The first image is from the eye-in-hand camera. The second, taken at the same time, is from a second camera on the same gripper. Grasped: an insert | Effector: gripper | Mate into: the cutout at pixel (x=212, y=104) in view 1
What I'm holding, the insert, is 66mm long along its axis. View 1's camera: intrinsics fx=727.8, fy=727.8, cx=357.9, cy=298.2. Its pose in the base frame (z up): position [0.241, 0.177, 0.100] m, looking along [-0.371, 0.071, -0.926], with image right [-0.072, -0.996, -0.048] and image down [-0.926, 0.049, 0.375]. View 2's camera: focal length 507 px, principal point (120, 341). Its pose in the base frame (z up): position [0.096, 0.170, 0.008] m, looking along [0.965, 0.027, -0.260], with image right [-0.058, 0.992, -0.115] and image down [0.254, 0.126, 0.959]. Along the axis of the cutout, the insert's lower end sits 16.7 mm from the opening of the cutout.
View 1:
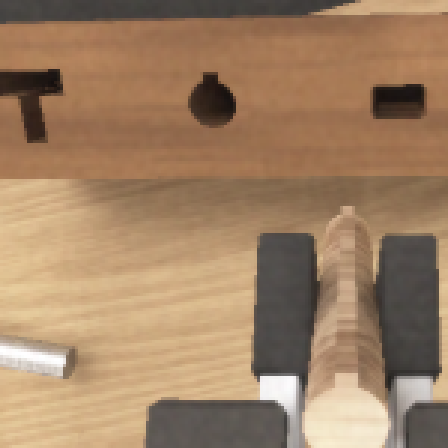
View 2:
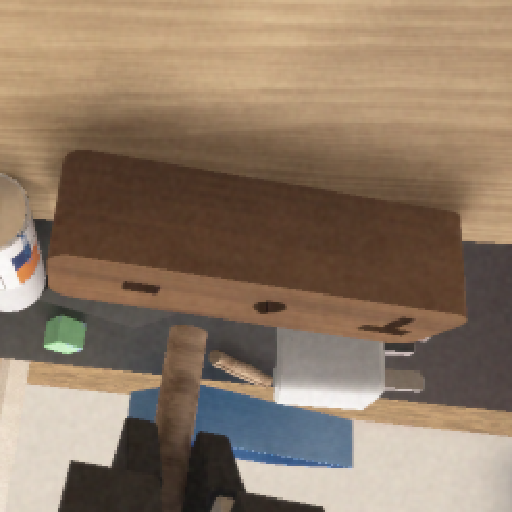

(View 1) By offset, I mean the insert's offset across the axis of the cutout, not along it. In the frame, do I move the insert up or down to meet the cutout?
up

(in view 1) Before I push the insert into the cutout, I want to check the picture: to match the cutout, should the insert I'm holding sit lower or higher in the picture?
higher

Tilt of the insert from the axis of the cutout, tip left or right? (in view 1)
left

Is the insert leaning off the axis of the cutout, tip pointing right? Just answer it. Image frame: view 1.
no
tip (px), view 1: (347, 236)
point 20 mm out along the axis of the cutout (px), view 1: (184, 120)
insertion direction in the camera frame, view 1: [0.05, -0.37, 0.93]
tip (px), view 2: (188, 330)
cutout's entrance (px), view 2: (269, 307)
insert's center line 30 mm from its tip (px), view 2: (167, 468)
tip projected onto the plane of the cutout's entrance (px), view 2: (194, 261)
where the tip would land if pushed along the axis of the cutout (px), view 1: (352, 211)
